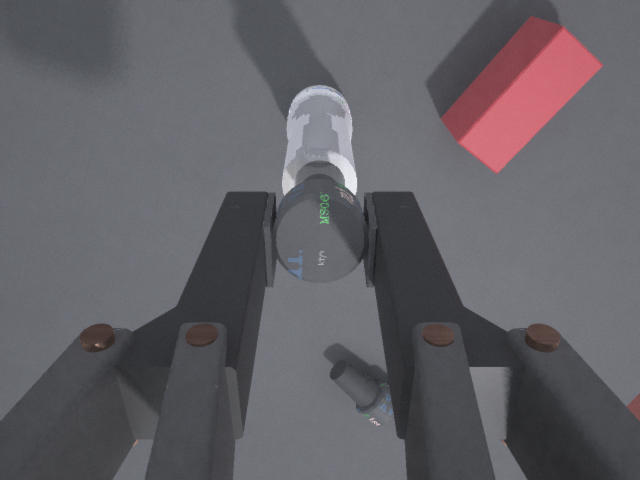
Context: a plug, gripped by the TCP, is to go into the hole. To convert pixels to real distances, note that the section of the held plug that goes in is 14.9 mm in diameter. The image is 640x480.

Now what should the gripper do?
Tilt the plug's back end 9 deg farther from the camera, pivoting on its tip. Then slide it straight in.

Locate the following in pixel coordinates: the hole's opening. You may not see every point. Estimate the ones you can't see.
(319, 184)

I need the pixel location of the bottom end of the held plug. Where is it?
(319, 193)

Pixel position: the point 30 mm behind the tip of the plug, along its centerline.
(319, 228)

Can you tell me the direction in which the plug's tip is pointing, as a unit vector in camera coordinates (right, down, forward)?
[0.00, -0.34, 0.94]

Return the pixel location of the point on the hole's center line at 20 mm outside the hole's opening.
(319, 214)

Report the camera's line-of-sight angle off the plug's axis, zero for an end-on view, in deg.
15 deg

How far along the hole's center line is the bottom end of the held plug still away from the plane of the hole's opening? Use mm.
7 mm

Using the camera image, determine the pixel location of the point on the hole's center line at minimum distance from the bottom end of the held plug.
(319, 194)

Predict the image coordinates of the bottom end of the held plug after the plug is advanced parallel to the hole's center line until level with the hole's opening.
(319, 184)

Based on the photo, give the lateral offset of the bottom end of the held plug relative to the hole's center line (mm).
0 mm
